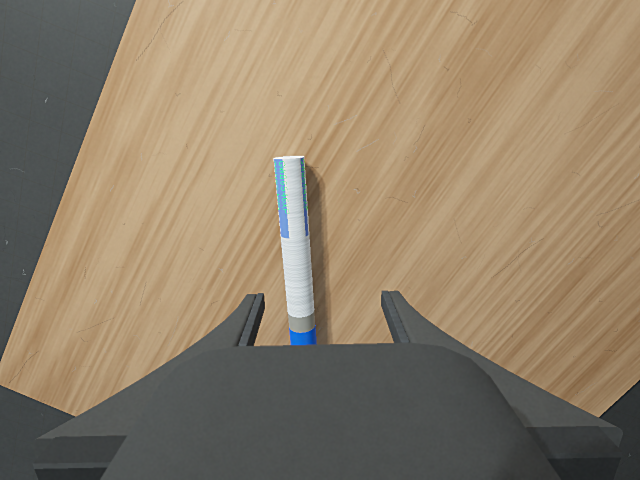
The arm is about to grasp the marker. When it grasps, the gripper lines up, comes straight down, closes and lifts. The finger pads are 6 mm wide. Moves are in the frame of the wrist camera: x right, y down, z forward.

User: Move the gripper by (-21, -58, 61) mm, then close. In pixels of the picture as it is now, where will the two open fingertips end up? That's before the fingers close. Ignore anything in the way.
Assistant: (243, 168) and (320, 166)

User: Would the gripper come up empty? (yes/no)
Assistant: no

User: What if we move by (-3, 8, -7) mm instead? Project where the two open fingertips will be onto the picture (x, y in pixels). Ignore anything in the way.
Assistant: (253, 330) and (376, 327)

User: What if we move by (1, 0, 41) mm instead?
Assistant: (281, 284) and (367, 282)

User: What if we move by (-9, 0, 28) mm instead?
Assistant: (254, 288) and (348, 286)

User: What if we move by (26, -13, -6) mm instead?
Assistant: (340, 262) and (463, 259)

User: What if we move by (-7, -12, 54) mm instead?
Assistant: (268, 256) and (348, 254)

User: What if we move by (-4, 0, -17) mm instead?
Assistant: (240, 310) and (375, 307)

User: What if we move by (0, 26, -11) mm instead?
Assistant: (259, 391) and (387, 388)

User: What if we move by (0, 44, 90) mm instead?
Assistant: (288, 346) and (354, 345)
